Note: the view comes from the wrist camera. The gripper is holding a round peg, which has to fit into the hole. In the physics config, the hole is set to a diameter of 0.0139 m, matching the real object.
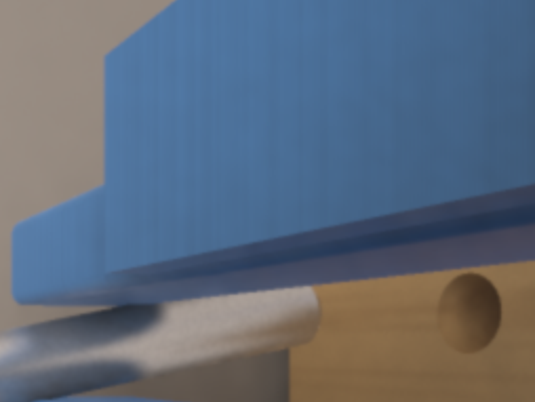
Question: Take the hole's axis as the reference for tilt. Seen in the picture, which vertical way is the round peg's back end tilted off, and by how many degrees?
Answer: Down, 11°
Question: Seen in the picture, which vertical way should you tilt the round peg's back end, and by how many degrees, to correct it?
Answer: Up, 11°
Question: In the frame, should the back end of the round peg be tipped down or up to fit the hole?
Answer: up
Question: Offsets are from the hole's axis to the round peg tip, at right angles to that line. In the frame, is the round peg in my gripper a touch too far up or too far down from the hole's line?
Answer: up
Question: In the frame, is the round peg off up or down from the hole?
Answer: up
